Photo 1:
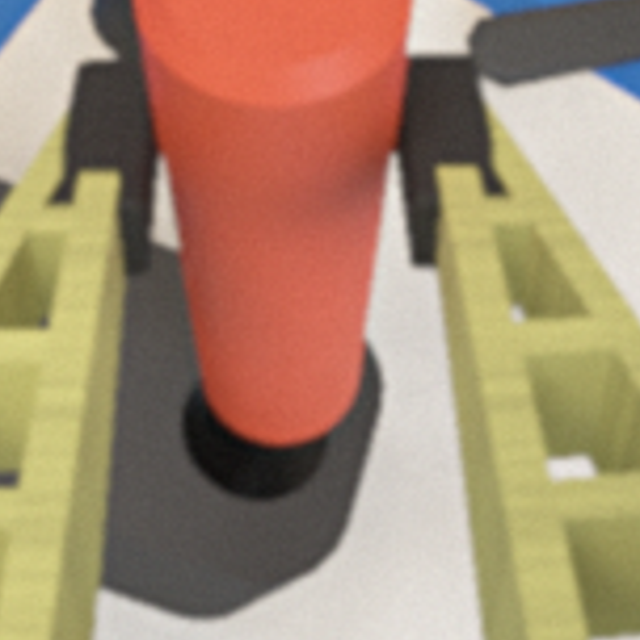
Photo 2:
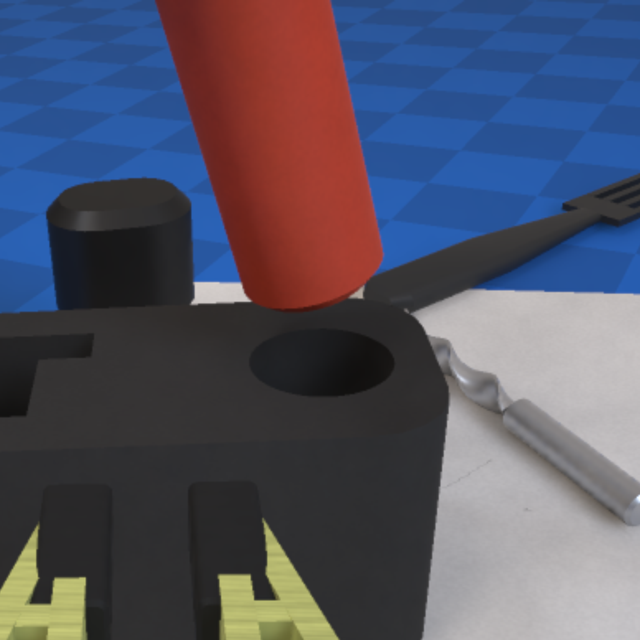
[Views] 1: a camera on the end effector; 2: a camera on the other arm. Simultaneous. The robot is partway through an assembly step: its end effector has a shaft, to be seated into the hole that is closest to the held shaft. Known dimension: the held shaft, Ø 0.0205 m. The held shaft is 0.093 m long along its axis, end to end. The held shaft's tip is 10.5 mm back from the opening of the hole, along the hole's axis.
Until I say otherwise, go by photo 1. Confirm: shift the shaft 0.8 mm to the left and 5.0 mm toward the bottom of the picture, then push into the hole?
Not yet. Tilt the shaft's rear end 15.3 deg to the right, pivoting on its tip. Then make that move, and push it straight in.
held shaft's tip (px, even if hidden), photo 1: (281, 373)
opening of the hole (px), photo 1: (255, 428)
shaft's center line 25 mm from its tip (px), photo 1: (280, 306)
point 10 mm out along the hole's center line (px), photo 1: (274, 409)
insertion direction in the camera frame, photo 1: [-0.25, 0.49, 0.83]
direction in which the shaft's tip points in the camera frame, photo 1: [0.01, 0.51, 0.86]
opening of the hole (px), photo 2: (321, 361)
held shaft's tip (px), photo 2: (314, 280)
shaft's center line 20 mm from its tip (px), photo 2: (281, 152)
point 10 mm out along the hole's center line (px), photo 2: (323, 298)
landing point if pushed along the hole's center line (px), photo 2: (312, 345)
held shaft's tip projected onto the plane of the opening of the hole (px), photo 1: (261, 394)

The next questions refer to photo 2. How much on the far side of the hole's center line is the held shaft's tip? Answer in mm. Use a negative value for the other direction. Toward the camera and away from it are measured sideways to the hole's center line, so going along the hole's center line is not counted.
4.9

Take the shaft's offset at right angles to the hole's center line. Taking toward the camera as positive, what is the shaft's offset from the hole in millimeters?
-4.9 mm
